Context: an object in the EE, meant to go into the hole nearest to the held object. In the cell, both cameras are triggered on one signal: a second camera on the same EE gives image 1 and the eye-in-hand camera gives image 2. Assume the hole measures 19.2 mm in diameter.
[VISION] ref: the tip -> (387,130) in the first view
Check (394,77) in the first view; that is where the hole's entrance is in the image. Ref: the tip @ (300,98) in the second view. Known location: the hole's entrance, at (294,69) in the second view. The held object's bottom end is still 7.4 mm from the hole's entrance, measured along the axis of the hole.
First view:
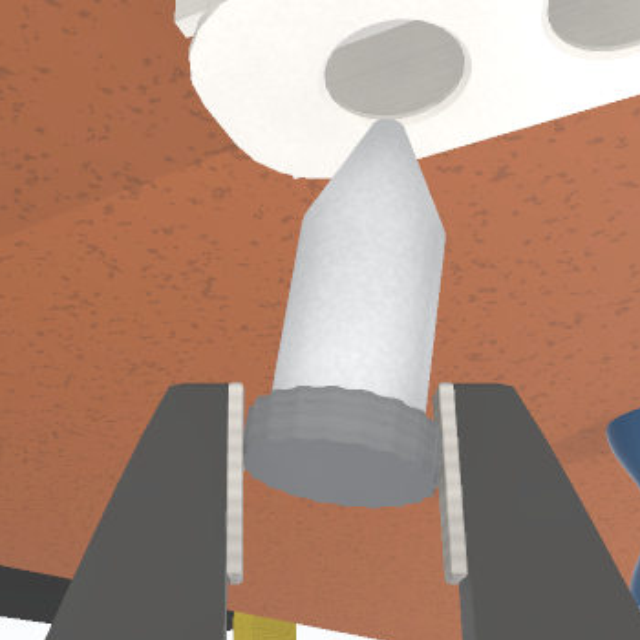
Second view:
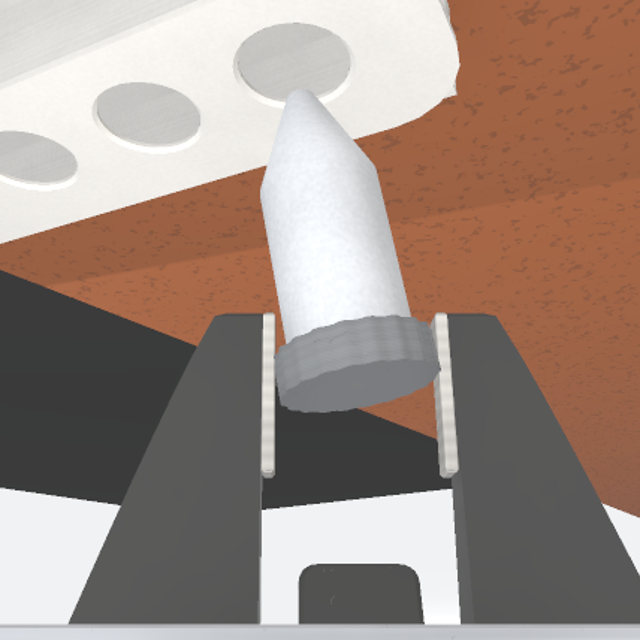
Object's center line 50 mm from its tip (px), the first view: (337,473)
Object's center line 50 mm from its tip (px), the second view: (359,385)

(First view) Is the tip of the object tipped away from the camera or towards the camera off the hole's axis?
Away

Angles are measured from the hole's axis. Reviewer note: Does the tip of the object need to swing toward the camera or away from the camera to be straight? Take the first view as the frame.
The tip needs to swing 2° toward the camera.
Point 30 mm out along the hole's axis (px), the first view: (405,268)
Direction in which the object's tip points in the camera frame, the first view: [0.17, -0.92, 0.34]
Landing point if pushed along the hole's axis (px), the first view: (385,86)
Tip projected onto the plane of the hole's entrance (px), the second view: (300,62)

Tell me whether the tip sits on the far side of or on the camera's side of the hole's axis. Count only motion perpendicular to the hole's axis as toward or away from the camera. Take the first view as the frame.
Far side

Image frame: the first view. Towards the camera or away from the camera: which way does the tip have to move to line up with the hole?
Towards

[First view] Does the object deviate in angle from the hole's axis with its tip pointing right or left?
Right

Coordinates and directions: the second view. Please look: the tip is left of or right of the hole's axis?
Right

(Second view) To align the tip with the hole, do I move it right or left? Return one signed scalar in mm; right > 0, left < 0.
-1.0
